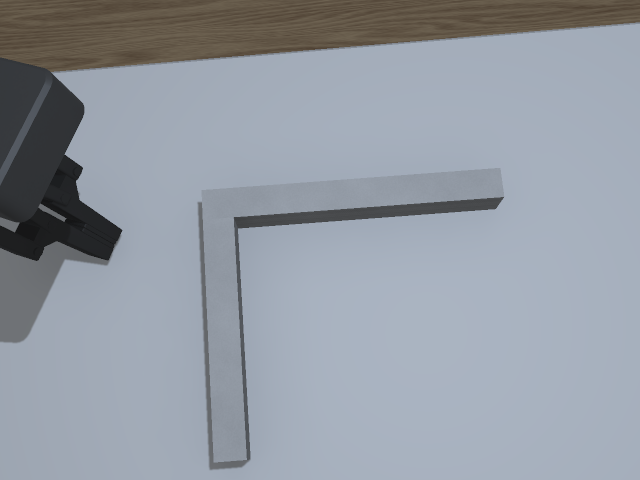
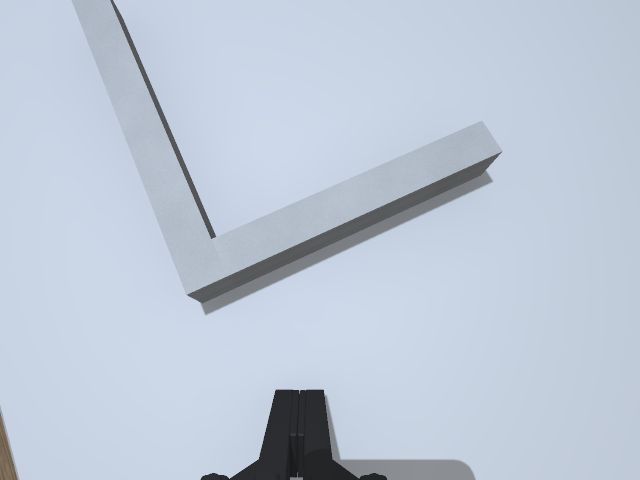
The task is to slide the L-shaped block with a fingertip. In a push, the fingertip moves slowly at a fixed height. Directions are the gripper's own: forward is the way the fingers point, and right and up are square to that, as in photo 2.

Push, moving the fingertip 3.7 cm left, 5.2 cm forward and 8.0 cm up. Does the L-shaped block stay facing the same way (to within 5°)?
No
